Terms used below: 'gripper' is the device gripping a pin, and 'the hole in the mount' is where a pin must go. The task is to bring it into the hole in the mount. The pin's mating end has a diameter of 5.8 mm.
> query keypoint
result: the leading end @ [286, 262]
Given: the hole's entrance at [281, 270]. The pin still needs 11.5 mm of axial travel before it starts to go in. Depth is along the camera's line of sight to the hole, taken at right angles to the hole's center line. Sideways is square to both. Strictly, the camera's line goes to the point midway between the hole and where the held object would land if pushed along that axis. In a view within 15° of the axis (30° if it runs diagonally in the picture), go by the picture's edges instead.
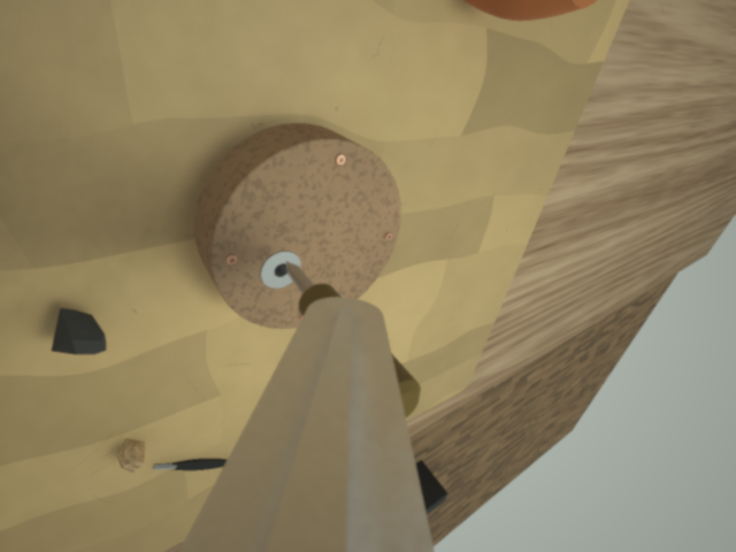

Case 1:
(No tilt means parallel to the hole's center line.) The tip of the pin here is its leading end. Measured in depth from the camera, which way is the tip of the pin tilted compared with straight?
Away from the camera
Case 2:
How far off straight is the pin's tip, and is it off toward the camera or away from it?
5.2°, away from the camera
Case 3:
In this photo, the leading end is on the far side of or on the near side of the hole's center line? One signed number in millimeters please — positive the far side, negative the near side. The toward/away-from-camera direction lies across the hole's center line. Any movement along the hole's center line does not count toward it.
-11
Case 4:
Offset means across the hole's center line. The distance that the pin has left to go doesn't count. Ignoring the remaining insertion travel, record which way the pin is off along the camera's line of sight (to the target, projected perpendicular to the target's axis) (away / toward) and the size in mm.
Toward, 11 mm
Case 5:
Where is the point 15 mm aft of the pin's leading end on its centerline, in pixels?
[300, 279]
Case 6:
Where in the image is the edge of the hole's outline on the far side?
[285, 275]
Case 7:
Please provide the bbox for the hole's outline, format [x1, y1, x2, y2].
[274, 263, 289, 277]
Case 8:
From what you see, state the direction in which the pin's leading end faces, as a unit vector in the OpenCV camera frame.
[-0.51, -0.47, 0.72]
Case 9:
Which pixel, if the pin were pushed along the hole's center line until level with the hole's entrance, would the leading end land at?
[275, 249]
